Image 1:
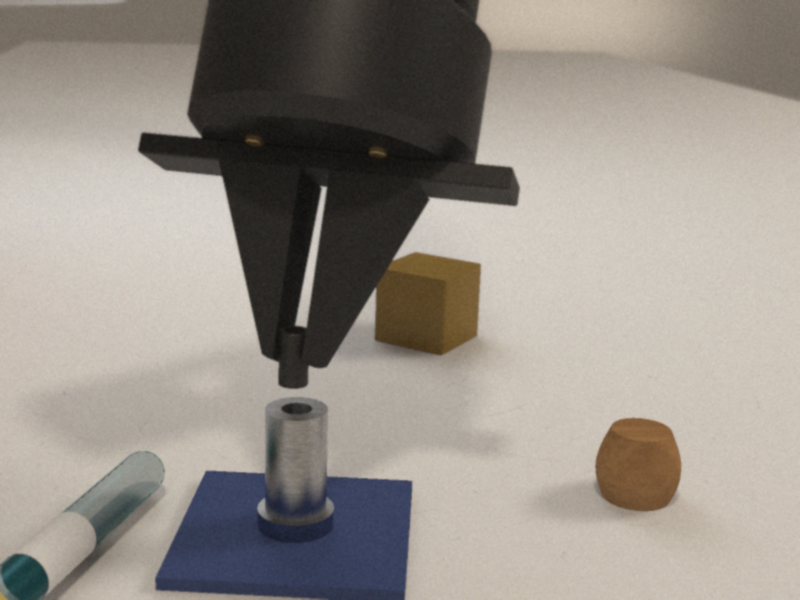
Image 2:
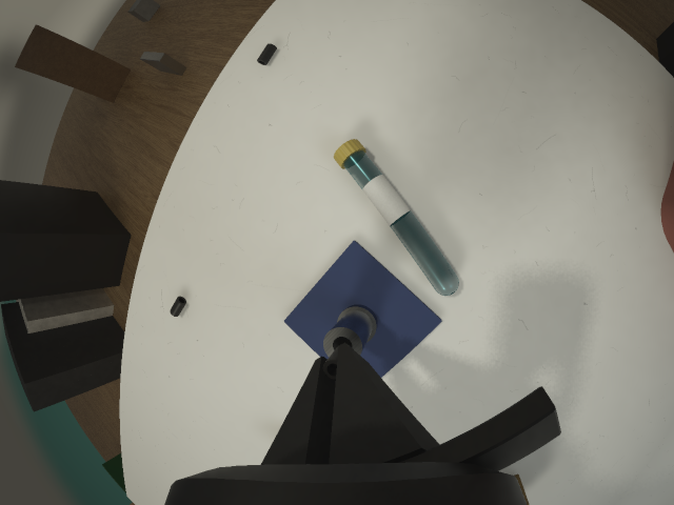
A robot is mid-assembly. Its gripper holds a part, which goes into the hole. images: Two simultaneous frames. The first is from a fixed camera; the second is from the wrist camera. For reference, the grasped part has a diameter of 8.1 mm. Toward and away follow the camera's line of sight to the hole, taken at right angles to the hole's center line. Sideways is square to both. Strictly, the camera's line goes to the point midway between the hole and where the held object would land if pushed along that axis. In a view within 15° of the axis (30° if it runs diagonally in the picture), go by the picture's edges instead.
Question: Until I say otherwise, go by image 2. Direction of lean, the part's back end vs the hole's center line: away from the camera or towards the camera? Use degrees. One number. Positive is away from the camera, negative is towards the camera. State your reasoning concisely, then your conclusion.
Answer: Tip at (345, 353)
10 mm back along its center line: (337, 364)
If it were straight, that would be at (338, 363)
The difference has a component of 0.4 px away from the camera
At about 2.38 px/mm, that's 0.4 / 2.38 = 0.2 mm
Its back end leans asin(0.2 / 10) = 1° that way, so its tip points towards the camera
So: +1
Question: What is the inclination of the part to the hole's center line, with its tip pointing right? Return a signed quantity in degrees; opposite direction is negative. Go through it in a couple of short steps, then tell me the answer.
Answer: Tip at (345, 353)
10 mm back along its center line: (337, 364)
If it were straight, that would be at (338, 363)
The difference has a component of 0.3 px left
At about 2.77 px/mm, that's 0.3 / 2.77 = 0.1 mm
Its back end leans asin(0.1 / 10) = 1° that way, so its tip points right
So: +1
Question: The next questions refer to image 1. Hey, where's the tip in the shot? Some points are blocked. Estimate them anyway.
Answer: (293, 383)
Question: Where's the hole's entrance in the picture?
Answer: (296, 408)
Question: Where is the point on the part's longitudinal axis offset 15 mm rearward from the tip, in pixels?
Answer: (294, 330)
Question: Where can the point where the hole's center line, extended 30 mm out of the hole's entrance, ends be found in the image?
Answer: (297, 300)
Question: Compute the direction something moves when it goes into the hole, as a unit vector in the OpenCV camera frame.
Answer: [-0.03, 0.96, 0.28]
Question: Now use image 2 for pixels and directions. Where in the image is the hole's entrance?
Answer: (342, 346)
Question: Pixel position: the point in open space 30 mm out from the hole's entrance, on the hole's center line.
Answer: (318, 378)
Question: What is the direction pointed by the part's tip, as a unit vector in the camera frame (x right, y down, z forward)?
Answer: [0.26, -0.03, 0.96]
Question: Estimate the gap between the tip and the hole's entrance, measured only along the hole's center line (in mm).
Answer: 6.2 mm
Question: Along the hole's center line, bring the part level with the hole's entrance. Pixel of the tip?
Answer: (348, 347)
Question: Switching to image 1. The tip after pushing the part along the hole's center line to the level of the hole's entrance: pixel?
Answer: (292, 405)
